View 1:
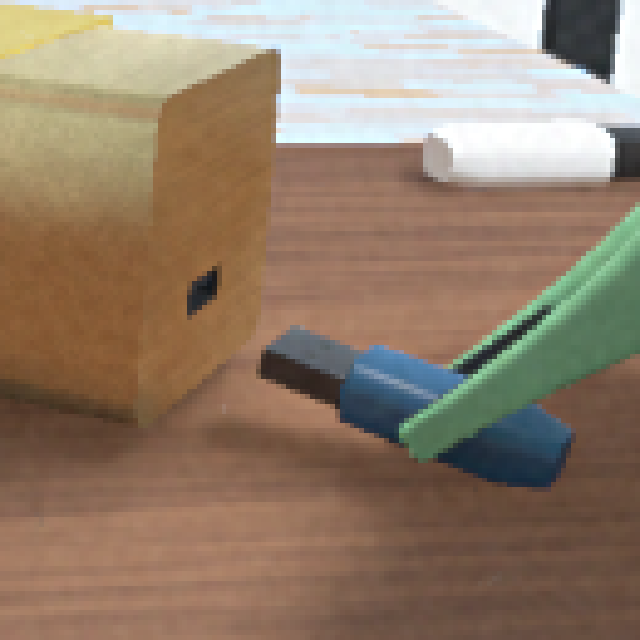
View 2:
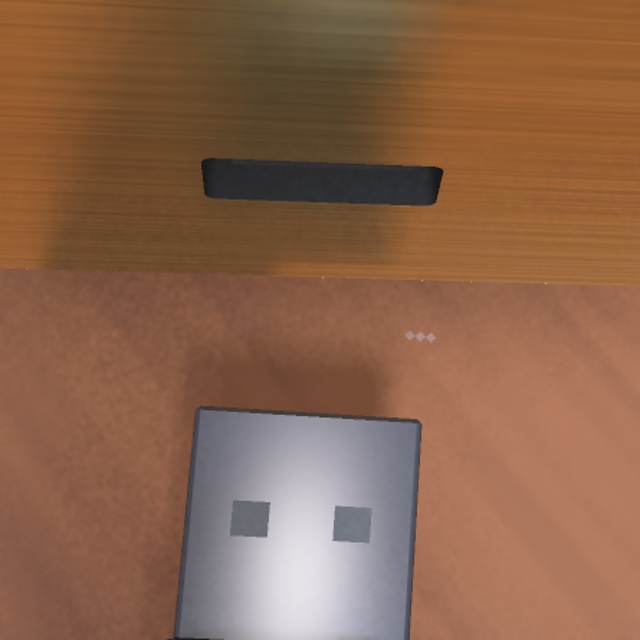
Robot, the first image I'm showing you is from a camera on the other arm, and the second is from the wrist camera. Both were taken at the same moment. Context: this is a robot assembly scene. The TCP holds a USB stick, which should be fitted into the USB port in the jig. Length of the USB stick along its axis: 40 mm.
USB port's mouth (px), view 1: (203, 291)
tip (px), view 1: (275, 349)
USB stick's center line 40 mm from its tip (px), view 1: (558, 459)
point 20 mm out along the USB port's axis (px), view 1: (342, 317)
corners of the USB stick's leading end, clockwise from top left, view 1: (263, 346), (294, 324), (286, 352), (255, 376)
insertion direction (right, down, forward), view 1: [-0.89, -0.15, 0.43]
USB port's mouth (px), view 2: (322, 182)
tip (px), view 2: (309, 416)
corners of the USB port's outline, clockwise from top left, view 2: (200, 157), (444, 167), (435, 206), (204, 198)
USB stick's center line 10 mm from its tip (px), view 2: (294, 606)
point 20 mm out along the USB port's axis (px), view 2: (312, 561)
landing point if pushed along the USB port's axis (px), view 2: (315, 229)
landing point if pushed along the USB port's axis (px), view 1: (199, 335)
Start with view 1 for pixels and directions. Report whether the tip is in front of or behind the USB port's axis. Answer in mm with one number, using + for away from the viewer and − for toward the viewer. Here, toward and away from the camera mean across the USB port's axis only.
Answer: +1.8
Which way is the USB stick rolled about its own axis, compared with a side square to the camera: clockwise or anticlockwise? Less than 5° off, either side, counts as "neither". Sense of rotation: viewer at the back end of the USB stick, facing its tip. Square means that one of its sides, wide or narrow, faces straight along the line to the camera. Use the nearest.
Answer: anticlockwise
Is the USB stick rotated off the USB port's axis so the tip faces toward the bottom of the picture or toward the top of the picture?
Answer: up
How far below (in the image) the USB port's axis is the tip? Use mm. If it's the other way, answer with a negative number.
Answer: +6.1
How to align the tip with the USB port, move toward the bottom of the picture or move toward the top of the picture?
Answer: up
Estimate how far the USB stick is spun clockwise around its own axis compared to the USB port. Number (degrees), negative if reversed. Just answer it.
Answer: -0.4
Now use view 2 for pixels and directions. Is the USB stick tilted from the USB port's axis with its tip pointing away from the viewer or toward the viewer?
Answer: toward
